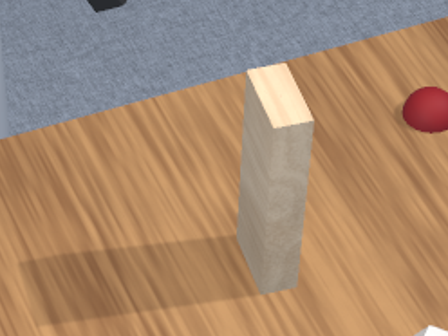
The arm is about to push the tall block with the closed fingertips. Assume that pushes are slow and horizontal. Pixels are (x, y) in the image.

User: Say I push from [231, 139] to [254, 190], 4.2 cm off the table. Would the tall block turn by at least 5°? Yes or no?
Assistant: No
